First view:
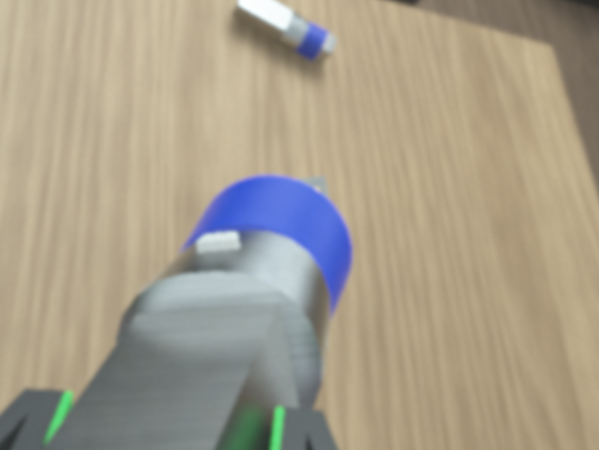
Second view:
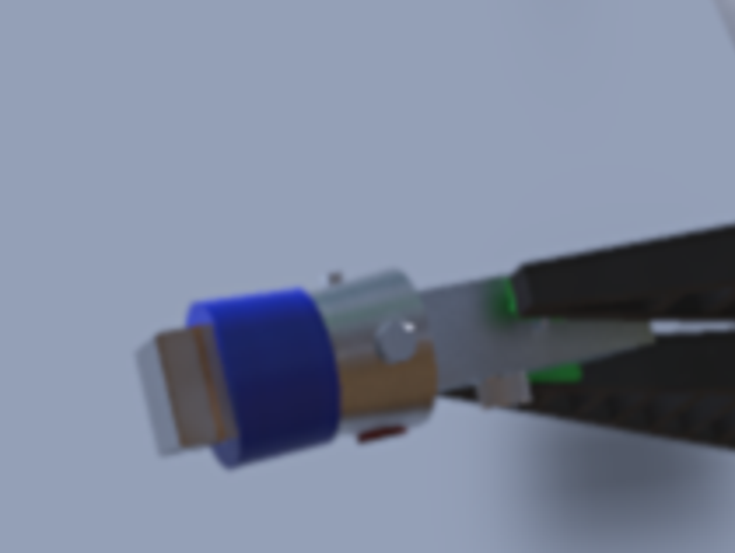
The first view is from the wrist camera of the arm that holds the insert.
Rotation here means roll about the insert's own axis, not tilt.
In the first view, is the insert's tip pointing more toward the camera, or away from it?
Away
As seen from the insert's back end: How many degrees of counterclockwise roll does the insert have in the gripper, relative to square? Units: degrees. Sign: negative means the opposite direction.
15
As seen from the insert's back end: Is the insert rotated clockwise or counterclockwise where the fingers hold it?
Counterclockwise
